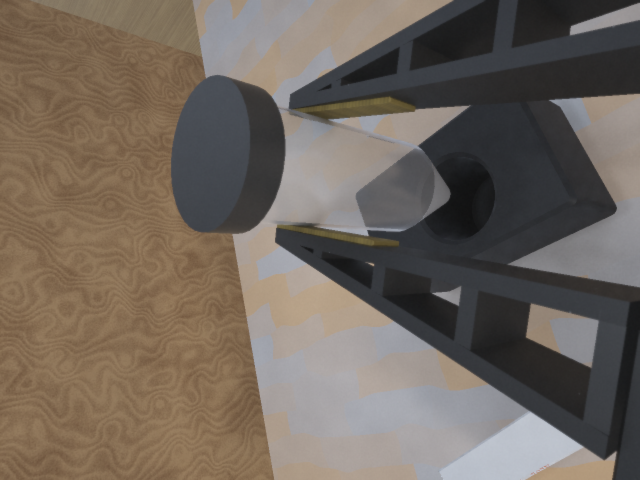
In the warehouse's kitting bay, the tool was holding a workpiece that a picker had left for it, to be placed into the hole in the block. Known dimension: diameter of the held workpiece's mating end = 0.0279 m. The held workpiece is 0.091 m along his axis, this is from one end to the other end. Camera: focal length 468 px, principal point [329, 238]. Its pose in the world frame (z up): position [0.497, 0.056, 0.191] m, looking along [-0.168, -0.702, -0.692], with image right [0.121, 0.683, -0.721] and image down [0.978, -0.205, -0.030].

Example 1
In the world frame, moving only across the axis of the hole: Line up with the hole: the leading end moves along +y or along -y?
-y
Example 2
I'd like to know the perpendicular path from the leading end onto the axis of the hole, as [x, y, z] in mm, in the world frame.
[0.4, -0.7, 0.0]
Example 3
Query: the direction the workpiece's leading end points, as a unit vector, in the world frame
[0.00, 0.00, -1.00]
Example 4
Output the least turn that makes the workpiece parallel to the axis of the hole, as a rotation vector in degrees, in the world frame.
[0, 0, 0]
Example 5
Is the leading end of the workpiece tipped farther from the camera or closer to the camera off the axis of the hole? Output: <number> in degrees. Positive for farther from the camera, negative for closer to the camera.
0
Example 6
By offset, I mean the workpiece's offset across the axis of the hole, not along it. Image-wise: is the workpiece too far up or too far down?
Too far up
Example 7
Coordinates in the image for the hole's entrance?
[453, 198]
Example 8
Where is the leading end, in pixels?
[441, 194]
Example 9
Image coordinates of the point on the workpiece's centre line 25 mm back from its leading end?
[396, 187]
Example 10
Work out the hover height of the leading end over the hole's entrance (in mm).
9
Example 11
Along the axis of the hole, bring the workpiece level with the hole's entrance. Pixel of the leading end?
[454, 196]
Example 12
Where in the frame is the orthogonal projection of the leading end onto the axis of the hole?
[440, 196]
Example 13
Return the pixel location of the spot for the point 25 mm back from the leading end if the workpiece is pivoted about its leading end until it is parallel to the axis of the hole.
[397, 187]
